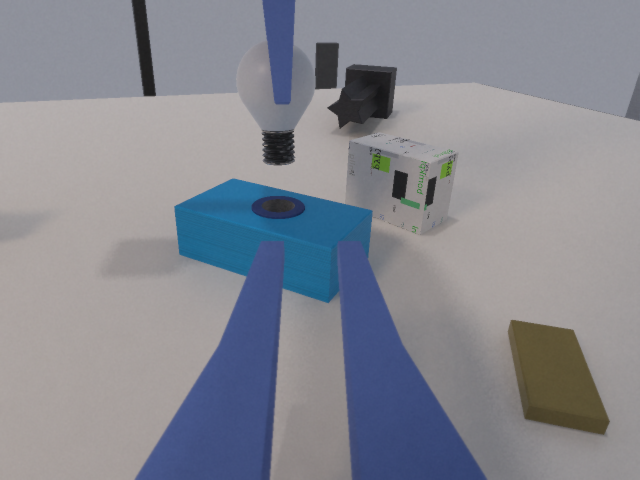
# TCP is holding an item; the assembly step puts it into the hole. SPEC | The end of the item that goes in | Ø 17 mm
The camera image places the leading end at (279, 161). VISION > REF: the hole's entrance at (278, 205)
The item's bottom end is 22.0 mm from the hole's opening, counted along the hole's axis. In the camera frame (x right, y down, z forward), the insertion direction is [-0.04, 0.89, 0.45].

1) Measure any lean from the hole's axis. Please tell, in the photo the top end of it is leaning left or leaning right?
left

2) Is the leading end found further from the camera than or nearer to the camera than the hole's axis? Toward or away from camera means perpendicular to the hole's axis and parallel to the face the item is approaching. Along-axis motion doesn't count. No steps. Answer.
Further

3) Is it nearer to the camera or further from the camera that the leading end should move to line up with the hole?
Nearer

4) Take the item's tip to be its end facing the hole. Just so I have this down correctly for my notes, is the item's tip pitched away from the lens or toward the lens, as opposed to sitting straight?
Toward

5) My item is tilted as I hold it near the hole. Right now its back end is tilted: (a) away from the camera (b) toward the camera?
a
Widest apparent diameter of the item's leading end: 30 px
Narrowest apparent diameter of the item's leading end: 7 px
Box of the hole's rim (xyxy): [261, 199, 294, 212]
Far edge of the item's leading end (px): (279, 158)
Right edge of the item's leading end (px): (294, 161)
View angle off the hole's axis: 67°
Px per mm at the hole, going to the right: 1.9
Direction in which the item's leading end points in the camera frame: [0.00, 0.93, 0.37]
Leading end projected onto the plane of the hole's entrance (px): (279, 201)
